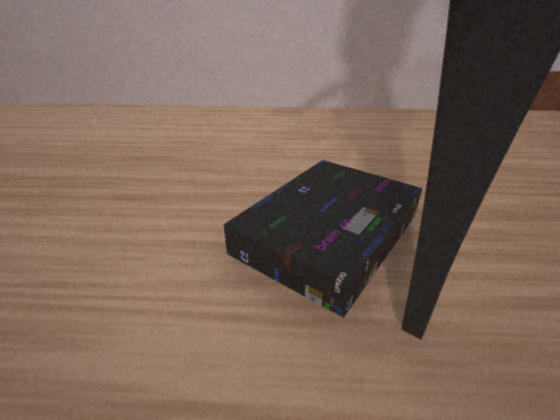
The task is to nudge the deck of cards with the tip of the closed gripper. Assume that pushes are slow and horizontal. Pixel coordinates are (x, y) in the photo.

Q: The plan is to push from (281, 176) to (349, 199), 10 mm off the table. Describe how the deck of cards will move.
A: It slides, and turns clockwise by about 25° (seen from above).
